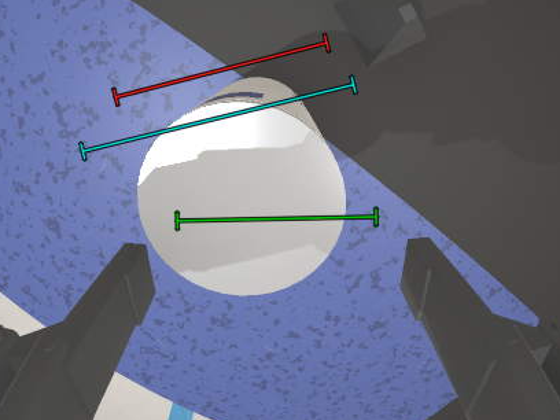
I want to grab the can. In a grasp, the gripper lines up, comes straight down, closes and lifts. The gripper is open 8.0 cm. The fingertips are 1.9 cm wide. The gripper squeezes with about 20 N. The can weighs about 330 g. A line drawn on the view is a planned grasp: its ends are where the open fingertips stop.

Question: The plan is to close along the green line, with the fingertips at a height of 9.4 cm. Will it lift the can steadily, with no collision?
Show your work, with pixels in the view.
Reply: Open fingertips: (177, 220) and (376, 216)
Way in: a finger hits the can at (157, 252).
Answer: No.
